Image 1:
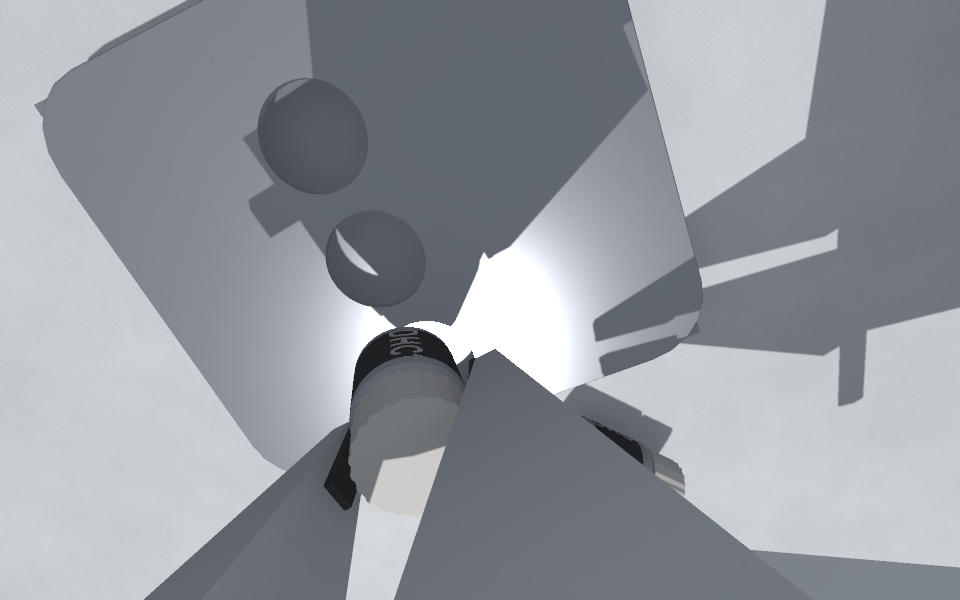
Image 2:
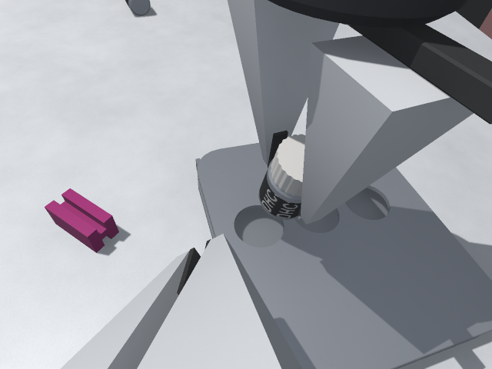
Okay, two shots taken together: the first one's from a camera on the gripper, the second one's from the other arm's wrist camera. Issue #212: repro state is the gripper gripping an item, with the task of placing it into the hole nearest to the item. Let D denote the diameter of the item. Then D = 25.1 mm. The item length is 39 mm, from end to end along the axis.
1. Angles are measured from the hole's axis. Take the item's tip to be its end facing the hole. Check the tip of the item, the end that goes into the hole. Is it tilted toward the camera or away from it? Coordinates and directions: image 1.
Away from it

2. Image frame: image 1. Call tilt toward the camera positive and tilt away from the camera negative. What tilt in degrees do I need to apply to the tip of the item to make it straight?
+9°

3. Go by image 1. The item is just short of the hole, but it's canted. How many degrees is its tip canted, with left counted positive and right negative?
+10°

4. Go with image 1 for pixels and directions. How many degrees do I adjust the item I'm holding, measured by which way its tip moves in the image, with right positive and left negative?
10°

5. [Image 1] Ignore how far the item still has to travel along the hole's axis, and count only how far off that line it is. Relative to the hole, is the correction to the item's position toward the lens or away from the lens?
Away from the lens

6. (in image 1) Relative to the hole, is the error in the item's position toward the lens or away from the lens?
Toward the lens

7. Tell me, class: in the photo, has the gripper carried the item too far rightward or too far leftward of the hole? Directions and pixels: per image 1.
It has carried it too far leftward.
